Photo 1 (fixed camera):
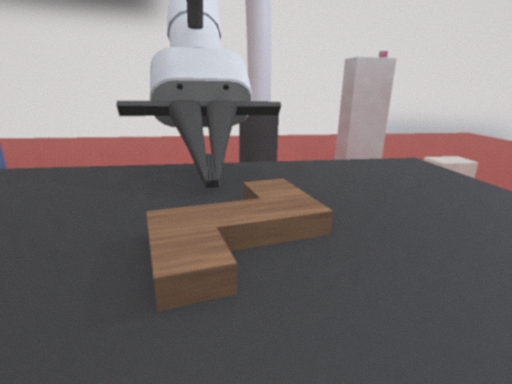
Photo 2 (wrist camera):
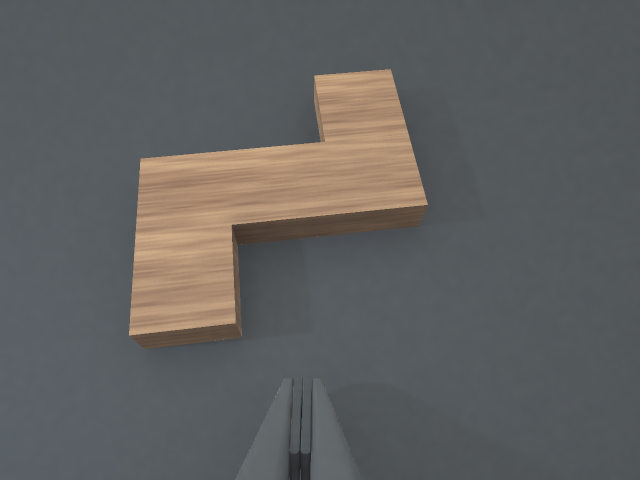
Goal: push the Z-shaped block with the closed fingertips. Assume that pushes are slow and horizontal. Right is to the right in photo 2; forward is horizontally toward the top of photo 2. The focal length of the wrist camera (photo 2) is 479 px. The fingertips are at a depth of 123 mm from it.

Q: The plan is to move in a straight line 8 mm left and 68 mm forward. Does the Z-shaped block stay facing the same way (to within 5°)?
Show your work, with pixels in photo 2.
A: The push goes from (303, 389) to (281, 173).
In photo 2, it goes mostly up.
The center of mass is at (281, 192).
The push's line passes through the center of mass.
Pushing up, through the center of mass, slides it with almost no turn.
Answer: Yes.
